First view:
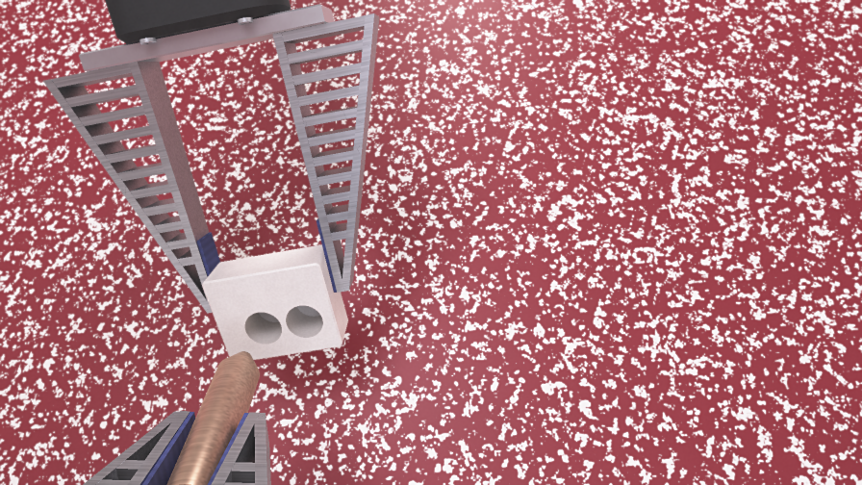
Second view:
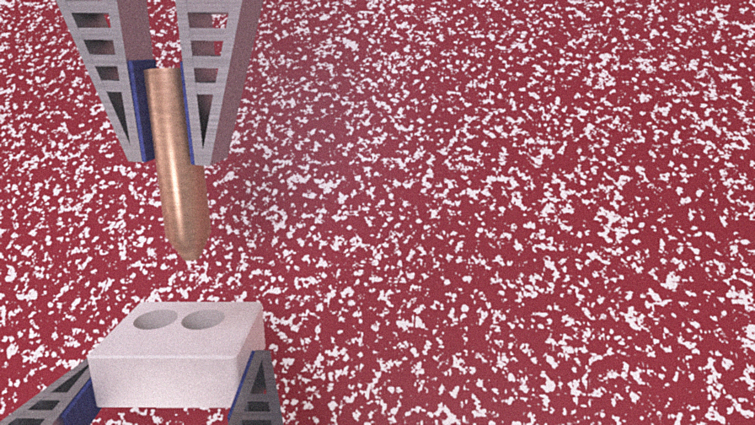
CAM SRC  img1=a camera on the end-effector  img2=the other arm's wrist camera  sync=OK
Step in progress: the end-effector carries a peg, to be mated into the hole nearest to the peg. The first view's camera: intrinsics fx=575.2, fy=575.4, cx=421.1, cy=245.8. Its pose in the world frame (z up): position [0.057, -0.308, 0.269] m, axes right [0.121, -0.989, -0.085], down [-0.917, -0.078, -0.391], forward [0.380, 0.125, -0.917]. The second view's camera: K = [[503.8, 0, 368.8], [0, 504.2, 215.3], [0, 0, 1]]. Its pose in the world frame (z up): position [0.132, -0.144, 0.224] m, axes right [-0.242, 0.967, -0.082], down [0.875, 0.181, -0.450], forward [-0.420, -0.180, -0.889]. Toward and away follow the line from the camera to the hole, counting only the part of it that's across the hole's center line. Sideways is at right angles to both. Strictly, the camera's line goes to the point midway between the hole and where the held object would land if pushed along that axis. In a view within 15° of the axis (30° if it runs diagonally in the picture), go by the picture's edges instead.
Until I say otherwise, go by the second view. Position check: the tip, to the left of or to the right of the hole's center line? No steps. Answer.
Left
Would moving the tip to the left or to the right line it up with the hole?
Right
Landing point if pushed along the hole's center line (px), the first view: x=262, y=322
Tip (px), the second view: x=191, y=258
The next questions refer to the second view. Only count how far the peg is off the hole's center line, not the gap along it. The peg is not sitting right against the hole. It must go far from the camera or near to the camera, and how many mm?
Far from the camera, by 2 mm.
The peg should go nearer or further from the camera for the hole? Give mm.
Further, 2 mm.
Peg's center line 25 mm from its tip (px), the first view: x=224, y=409
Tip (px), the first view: x=244, y=357
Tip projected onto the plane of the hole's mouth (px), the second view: x=199, y=323
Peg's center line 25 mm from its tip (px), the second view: x=182, y=181
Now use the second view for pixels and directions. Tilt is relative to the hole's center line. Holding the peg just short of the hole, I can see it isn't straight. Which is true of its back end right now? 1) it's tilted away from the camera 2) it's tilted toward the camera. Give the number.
1
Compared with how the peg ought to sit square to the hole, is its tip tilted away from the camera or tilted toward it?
Toward it
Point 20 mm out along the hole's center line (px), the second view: x=196, y=264
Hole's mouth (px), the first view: x=263, y=328
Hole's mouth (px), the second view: x=203, y=319
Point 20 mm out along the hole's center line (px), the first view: x=248, y=358
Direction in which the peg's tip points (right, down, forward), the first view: [-0.03, -0.46, 0.89]
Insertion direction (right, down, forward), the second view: [0.01, 0.96, 0.29]
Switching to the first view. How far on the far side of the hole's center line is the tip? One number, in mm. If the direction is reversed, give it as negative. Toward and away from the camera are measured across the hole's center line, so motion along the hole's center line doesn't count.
-2
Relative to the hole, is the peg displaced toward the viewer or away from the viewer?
Toward the viewer
